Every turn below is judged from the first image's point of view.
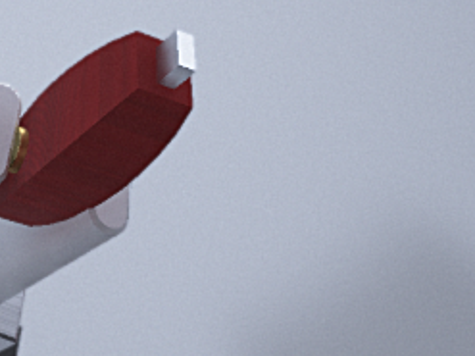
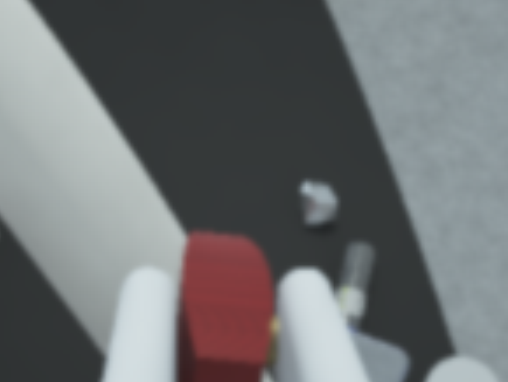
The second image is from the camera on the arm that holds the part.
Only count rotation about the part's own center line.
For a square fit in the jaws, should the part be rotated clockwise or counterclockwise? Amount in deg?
6° clockwise
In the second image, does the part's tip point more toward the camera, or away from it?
away
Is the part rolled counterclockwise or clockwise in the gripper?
counterclockwise
